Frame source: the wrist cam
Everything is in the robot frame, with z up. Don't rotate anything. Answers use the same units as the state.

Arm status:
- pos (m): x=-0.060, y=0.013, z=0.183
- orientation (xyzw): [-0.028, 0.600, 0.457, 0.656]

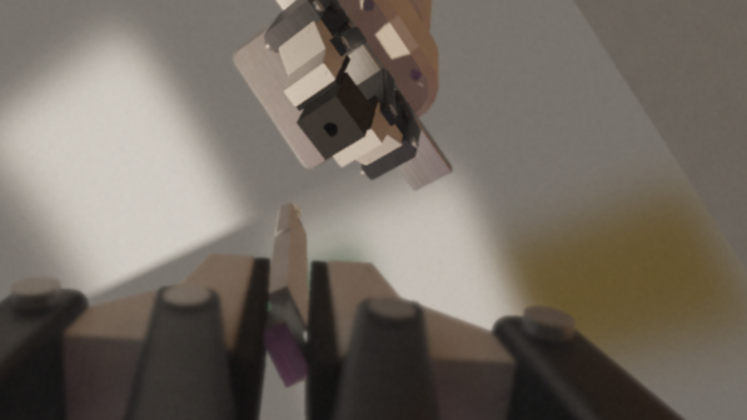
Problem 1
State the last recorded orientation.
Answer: [-0.028, 0.600, 0.457, 0.656]

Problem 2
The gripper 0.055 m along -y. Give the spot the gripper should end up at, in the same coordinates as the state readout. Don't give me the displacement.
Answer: x=-0.060, y=-0.042, z=0.183
